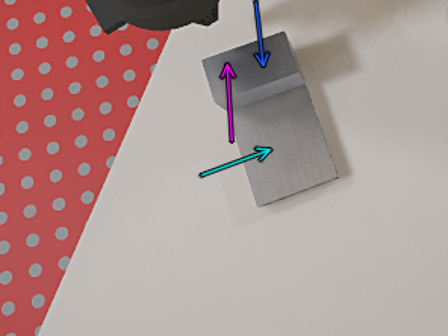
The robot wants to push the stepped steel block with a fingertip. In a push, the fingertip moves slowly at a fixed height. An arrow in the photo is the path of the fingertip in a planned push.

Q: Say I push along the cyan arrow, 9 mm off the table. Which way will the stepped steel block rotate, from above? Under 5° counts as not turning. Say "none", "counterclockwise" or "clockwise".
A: counterclockwise
